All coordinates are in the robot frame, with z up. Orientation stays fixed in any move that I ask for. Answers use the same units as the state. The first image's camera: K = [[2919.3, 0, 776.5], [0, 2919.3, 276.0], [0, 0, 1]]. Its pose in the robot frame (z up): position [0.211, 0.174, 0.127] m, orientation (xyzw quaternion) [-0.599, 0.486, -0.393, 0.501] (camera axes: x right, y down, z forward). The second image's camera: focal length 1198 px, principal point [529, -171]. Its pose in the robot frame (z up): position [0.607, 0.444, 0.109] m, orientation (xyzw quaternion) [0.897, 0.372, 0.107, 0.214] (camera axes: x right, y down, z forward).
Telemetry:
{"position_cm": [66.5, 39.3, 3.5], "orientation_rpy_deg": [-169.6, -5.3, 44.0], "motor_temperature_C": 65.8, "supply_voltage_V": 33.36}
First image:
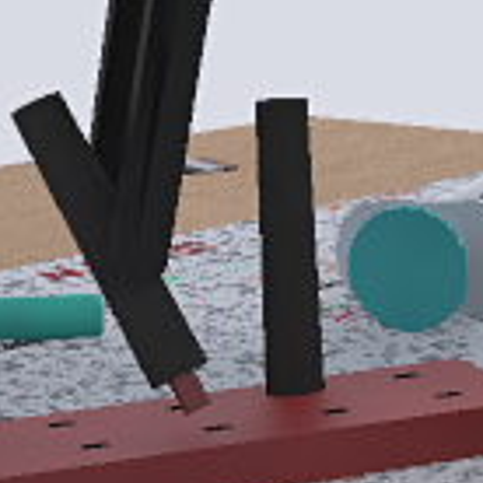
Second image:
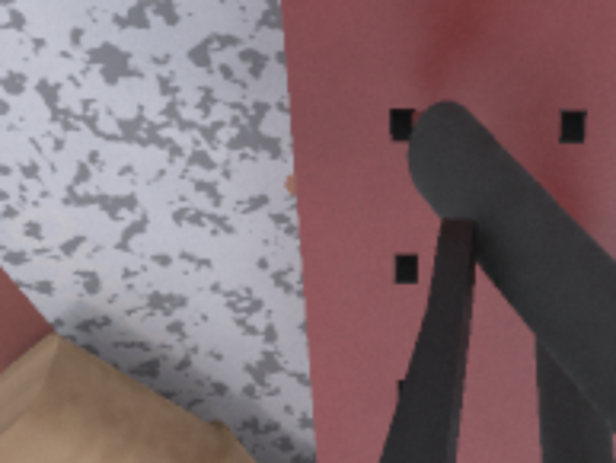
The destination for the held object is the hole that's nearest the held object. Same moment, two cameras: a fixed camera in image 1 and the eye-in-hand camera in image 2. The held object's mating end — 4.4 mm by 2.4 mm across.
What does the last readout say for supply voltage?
33.36 V
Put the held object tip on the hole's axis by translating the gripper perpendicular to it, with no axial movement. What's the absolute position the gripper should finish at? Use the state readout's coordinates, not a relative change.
[66.5, 39.0, 3.5]
